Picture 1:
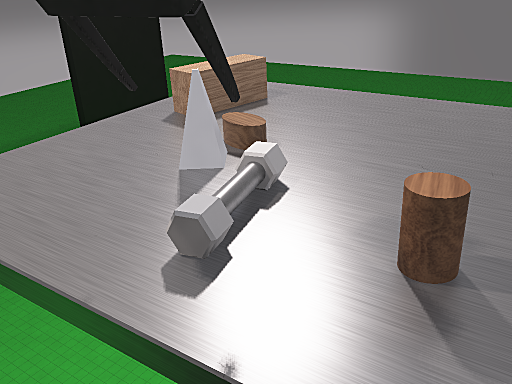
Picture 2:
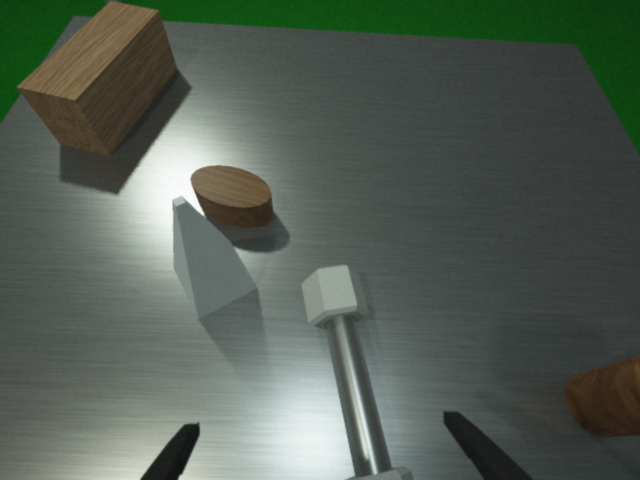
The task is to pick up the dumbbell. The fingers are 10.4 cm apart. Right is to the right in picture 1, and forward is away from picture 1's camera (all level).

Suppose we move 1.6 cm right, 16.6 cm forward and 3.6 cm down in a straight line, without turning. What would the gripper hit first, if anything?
Nothing
